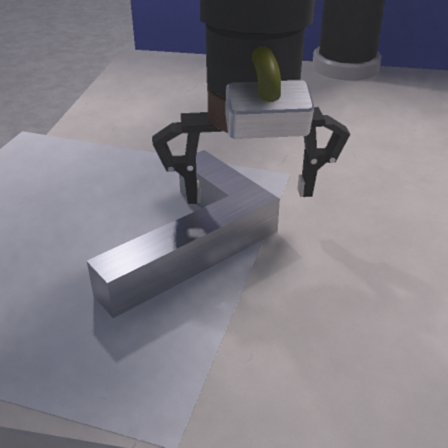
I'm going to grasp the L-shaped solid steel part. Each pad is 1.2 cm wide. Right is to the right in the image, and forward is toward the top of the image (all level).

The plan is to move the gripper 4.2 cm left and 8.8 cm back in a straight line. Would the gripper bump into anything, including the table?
Yes.
